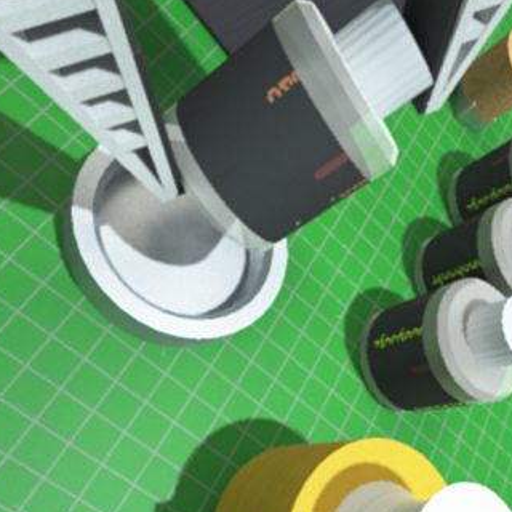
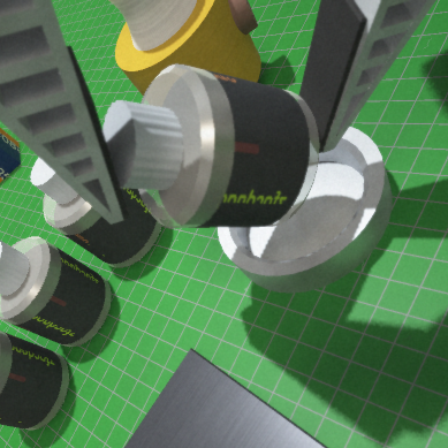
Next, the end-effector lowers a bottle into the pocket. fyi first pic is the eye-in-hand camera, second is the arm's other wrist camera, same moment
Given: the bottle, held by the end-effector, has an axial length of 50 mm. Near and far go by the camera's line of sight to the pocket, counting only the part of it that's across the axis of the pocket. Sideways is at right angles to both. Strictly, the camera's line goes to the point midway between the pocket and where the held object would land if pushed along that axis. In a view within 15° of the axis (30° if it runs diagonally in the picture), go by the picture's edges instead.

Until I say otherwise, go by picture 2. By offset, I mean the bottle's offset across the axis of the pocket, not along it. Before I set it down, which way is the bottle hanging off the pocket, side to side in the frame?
Right
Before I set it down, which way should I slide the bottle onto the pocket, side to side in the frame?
Left
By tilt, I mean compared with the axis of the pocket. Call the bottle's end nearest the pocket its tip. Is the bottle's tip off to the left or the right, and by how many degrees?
The right, 33.4°
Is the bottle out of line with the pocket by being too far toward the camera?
Yes
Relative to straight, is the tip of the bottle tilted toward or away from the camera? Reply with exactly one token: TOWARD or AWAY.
AWAY
